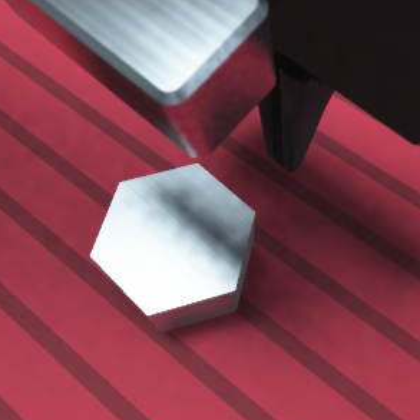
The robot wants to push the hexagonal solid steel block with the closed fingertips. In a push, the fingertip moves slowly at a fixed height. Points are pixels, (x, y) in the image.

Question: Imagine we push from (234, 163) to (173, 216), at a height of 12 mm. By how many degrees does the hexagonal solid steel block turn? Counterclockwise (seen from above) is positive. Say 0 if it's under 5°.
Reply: 13
